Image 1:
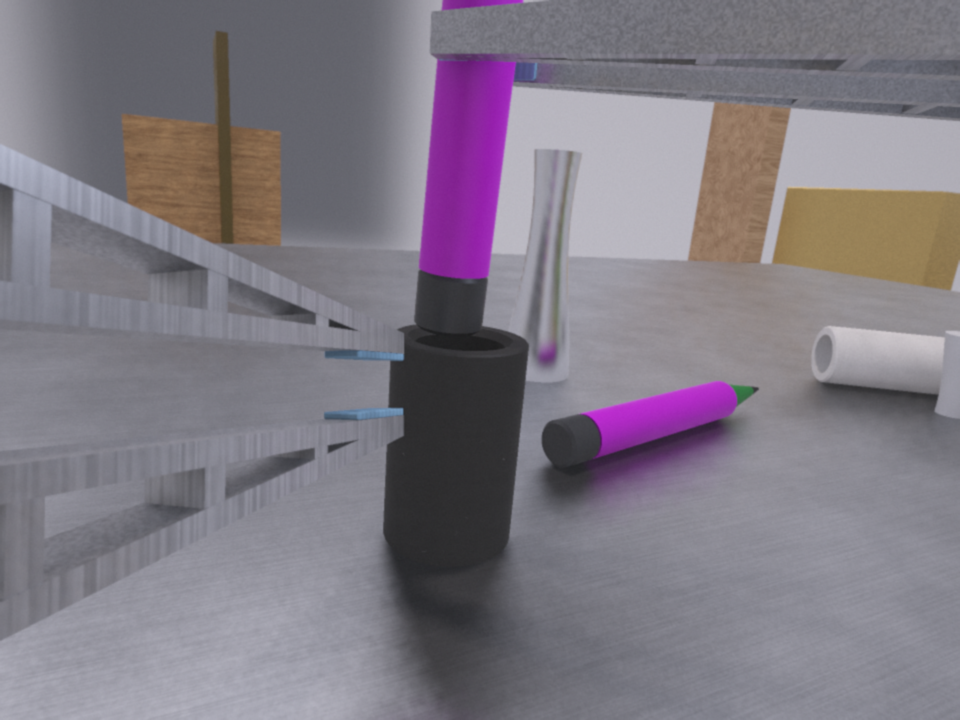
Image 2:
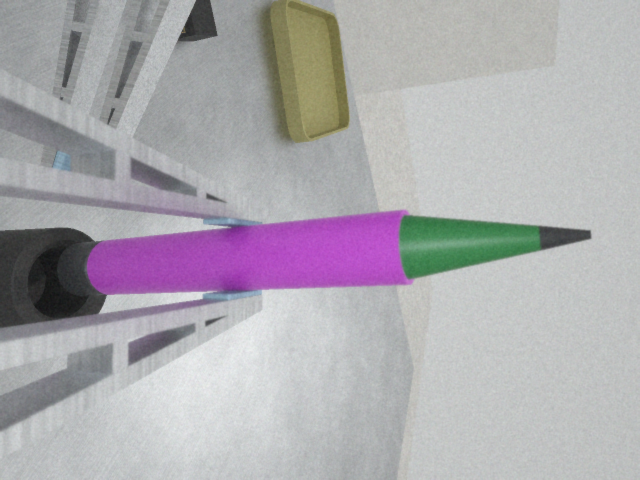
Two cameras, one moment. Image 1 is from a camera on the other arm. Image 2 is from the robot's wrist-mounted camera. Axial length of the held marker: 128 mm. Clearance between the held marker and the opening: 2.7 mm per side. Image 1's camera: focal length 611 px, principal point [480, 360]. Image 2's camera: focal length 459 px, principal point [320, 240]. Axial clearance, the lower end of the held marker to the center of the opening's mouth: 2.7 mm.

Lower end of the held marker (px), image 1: [447, 327]
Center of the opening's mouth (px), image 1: [460, 337]
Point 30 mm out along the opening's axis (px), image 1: [470, 202]
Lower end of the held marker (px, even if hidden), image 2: [79, 269]
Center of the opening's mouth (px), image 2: [66, 282]
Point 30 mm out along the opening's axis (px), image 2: [148, 282]
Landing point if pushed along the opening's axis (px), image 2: [72, 269]
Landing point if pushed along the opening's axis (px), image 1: [446, 339]
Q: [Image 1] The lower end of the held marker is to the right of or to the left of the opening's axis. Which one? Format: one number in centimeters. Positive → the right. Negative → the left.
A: -0.3
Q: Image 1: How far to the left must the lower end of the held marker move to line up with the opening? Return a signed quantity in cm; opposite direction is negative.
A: -0.3
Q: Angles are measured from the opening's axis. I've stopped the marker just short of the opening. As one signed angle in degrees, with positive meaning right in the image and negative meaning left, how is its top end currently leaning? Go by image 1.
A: 2°
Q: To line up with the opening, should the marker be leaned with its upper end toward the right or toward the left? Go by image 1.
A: Its upper end should be leaned toward the left.
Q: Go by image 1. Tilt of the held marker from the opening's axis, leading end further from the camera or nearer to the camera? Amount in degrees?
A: Further, 3°
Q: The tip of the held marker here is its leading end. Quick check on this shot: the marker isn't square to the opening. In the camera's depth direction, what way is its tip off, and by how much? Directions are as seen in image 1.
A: Away from the camera, 3°
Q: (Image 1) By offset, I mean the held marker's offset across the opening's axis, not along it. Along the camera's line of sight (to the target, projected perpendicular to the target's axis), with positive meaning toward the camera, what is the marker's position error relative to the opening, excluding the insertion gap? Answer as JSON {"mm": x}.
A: {"mm": 3}
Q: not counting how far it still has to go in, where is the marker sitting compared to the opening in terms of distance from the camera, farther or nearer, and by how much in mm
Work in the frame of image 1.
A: nearer, 3 mm
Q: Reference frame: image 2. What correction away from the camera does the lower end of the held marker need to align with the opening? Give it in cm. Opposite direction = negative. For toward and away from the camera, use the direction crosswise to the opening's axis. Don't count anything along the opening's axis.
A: -0.2
